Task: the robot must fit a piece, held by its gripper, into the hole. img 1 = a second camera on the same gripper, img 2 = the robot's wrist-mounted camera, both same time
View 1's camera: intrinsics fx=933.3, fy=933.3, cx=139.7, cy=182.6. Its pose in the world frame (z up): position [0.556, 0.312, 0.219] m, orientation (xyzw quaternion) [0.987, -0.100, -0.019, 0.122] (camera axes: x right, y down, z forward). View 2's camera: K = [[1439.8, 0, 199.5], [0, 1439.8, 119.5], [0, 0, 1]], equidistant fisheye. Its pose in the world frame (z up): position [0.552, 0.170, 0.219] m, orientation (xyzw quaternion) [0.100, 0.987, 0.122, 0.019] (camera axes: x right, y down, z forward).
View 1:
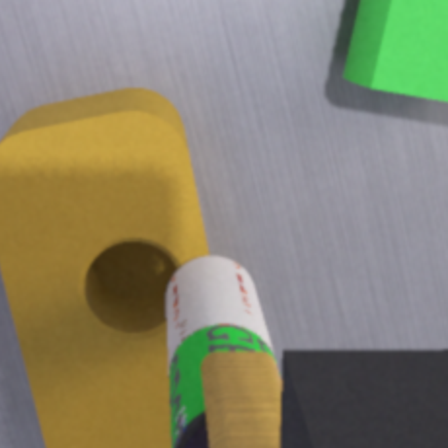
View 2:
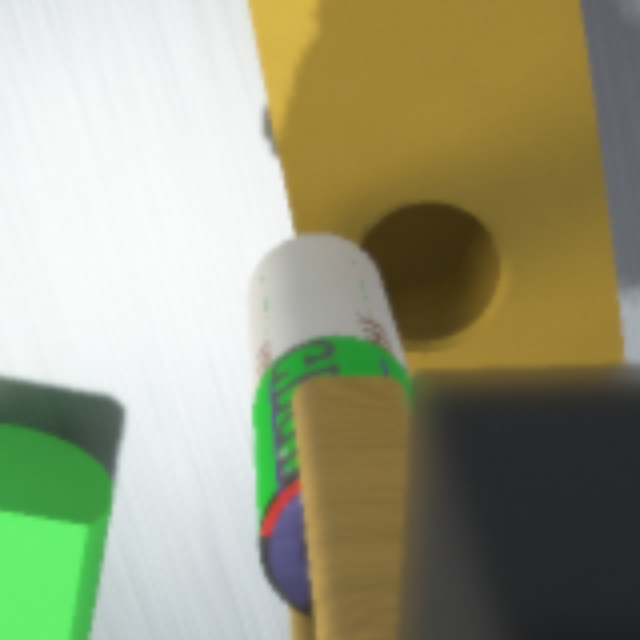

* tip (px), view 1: [211, 297]
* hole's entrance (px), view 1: [132, 289]
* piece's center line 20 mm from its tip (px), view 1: [217, 337]
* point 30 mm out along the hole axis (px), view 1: [129, 348]
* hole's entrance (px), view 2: [428, 276]
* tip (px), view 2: [314, 296]
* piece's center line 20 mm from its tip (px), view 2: [325, 356]
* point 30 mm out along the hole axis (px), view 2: [461, 363]
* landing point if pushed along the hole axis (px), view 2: [311, 280]
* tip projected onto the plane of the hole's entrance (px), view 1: [209, 287]
